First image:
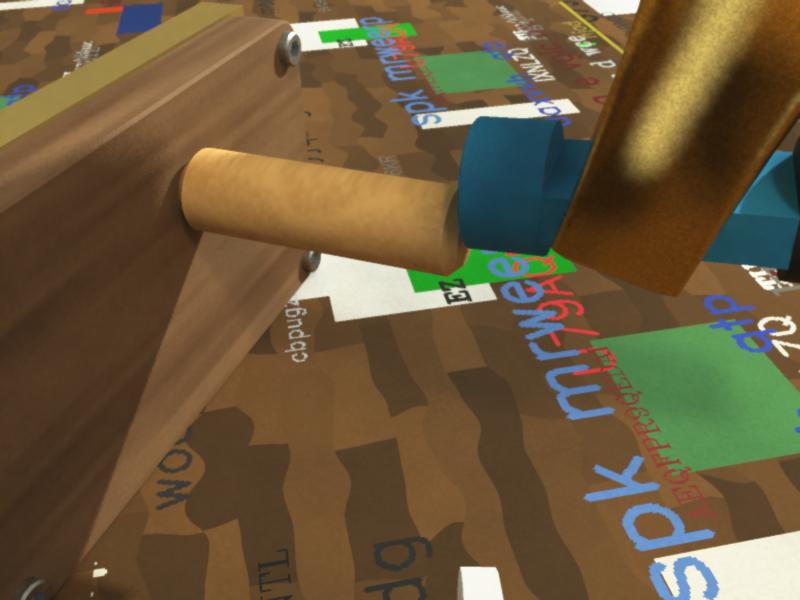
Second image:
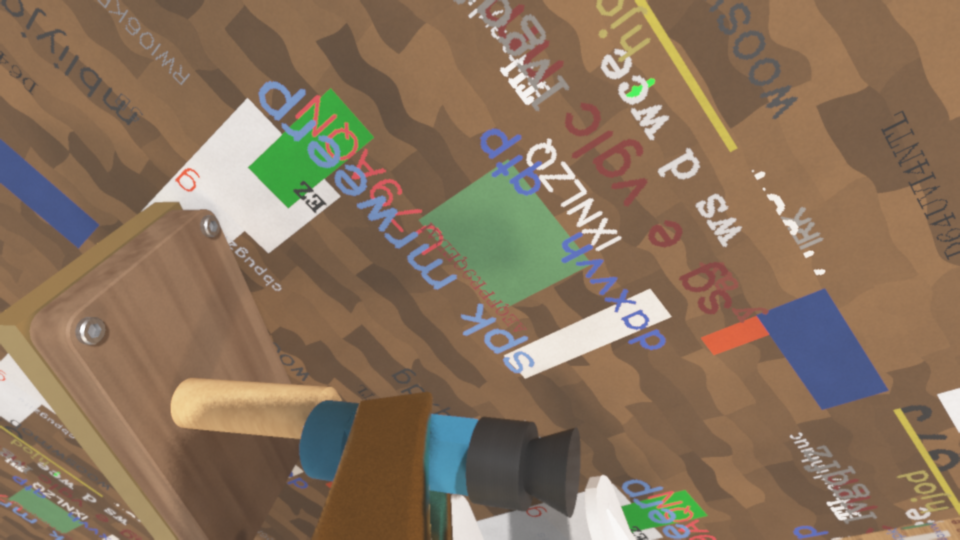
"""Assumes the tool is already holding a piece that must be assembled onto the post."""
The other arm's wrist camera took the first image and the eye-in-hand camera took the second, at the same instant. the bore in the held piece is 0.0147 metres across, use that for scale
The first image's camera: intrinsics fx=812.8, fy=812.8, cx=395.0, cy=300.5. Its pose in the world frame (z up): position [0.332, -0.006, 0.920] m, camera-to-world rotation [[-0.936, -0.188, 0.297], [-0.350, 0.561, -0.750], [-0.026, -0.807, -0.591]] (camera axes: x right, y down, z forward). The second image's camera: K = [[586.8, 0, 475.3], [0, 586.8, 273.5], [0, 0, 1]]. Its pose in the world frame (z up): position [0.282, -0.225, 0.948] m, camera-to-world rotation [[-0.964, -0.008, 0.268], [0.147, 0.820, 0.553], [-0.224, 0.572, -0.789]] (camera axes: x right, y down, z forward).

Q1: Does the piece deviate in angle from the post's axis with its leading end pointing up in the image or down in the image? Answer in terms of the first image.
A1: down

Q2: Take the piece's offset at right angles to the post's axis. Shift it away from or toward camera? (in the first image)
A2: Away

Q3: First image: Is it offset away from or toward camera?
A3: Toward

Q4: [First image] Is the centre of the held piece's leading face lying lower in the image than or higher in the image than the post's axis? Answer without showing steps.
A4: higher

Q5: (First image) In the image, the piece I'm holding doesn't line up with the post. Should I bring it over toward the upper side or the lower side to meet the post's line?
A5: lower

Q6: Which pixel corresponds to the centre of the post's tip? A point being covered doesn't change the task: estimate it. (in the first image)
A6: (467, 233)

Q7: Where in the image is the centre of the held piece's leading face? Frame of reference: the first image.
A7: (474, 183)

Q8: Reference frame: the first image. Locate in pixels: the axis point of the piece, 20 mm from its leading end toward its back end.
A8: (611, 193)

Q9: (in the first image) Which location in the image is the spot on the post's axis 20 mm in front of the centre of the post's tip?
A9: (596, 255)

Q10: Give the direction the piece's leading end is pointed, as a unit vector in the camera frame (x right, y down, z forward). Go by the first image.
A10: [-0.94, -0.12, 0.31]

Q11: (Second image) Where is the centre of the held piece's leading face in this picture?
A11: (322, 438)

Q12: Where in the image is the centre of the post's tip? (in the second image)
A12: (334, 414)

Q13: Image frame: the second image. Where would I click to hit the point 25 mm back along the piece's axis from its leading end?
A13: (409, 450)

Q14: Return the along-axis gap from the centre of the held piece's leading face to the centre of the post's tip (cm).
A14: 0.07

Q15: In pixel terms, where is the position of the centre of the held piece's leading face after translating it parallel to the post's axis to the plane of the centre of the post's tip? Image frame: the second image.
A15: (319, 438)

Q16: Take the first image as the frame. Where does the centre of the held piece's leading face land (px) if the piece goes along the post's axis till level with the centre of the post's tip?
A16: (469, 182)
